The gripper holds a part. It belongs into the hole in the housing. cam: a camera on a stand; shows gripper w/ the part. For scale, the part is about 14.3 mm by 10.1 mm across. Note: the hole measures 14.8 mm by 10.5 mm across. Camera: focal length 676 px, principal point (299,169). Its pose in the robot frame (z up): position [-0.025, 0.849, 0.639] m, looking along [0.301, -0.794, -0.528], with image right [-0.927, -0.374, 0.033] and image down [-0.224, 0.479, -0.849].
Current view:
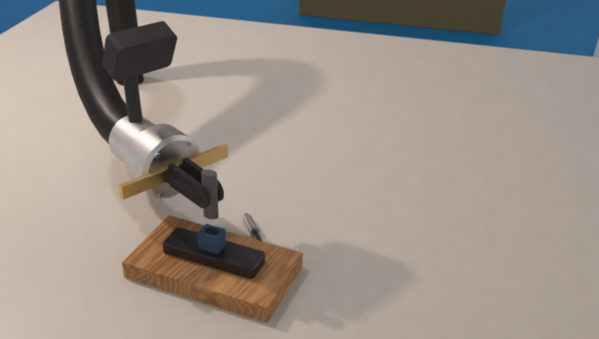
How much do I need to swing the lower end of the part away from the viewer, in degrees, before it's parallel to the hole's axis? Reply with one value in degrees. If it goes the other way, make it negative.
-0.1
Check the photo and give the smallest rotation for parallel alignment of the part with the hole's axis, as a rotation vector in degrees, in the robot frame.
[0, 0, 0]
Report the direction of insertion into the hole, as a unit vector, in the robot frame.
[0.00, 0.00, -1.00]
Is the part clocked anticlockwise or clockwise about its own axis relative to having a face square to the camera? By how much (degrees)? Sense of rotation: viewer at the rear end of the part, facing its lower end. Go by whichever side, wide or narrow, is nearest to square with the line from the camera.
29.8° clockwise
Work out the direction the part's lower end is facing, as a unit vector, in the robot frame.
[0.00, 0.00, -1.00]
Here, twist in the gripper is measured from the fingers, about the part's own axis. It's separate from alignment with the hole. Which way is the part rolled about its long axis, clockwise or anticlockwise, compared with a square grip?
Anticlockwise
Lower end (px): (211,215)
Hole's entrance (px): (211,230)
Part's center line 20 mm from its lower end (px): (210,197)
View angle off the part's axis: 54.2°
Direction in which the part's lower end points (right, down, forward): [-0.03, 0.85, 0.53]
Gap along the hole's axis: 16.8 mm
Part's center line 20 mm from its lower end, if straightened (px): (210,197)
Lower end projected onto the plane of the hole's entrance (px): (211,230)
